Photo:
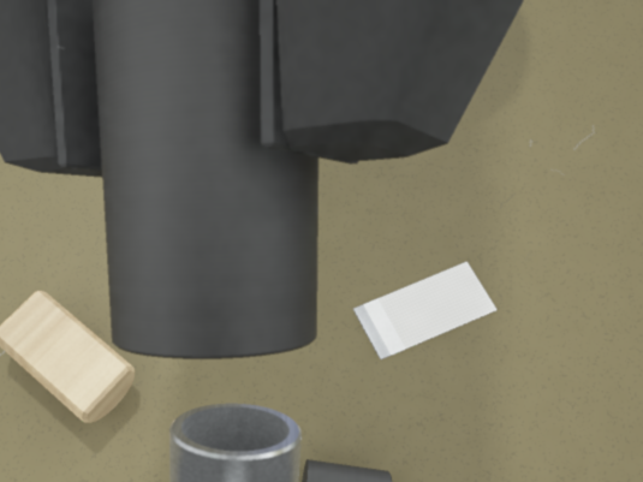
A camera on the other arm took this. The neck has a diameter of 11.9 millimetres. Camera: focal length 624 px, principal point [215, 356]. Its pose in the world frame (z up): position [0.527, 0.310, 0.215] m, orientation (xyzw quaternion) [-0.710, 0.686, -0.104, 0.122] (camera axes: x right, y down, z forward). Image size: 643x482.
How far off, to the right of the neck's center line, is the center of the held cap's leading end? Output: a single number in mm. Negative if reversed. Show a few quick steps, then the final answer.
Leading end at [214, 339], neck at [235, 427]
Gap along the axis ≈ 8.3 mm
Pushed straight on, it lands at [212, 428]
Its miss has a component of 22.8 px left
Scale that way ≈ 11.16 px/mm
Offset = 22.8 / 11.16 = 2.0 mm
So: -2.0
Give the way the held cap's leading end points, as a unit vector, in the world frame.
[-0.86, -0.04, -0.50]
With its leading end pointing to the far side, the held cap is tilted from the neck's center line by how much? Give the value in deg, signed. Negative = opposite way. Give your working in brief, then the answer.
Leading end at [214, 339]
20 mm back along its center line: [208, 89]
If it were straight, that would be at [219, 84]
The difference has a component of 3.0 px to the far side
At about 1.44 px/mm, that's 3.0 / 1.44 = 2.1 mm
Its tail end leans asin(2.1 / 20) = 6° that way, so its leading end points to the near side
So: -6
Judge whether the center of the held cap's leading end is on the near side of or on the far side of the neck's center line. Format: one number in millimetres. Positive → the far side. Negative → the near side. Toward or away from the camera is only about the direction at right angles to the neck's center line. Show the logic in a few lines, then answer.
Leading end at [214, 339], neck at [235, 427]
Gap along the axis ≈ 8.3 mm
Pushed straight on, it lands at [212, 428]
Its miss has a component of 2.0 px to the near side
Scale that way ≈ 4.6 px/mm
Offset = 2.0 / 4.6 = 0.4 mm
So: -0.4
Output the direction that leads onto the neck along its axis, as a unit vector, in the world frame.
[-0.81, 0.00, -0.59]
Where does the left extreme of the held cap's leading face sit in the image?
[113, 340]
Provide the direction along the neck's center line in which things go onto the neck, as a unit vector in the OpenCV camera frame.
[-0.02, 0.95, 0.30]
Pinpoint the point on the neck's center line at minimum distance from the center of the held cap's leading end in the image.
[238, 338]
